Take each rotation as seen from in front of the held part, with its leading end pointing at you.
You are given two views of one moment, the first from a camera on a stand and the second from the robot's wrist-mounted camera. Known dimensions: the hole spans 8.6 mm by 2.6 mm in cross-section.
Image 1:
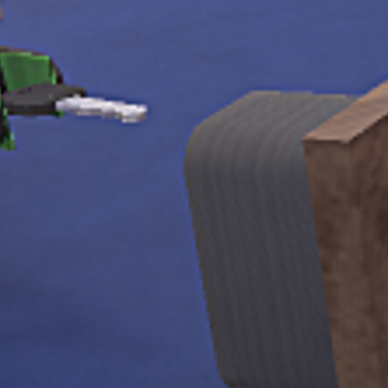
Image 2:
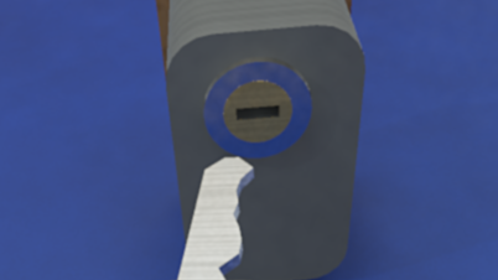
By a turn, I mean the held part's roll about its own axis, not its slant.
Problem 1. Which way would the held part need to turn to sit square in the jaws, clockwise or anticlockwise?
anticlockwise

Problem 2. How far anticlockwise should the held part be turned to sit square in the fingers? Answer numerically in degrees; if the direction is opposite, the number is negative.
10

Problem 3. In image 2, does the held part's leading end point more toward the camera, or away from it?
away
